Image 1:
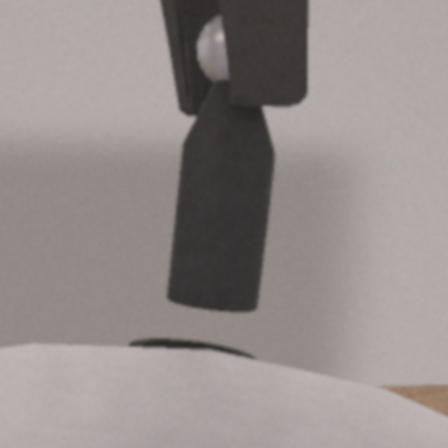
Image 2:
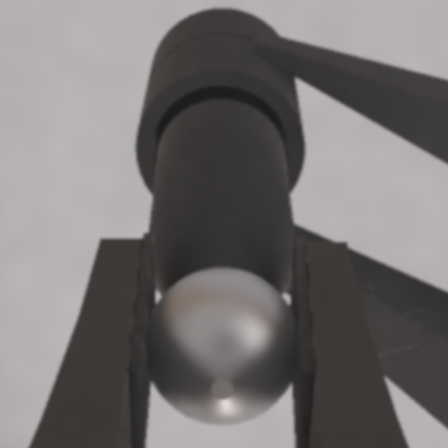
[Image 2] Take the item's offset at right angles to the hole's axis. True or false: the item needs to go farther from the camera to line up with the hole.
True
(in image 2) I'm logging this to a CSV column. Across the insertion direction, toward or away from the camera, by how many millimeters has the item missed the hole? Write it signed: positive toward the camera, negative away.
2.9
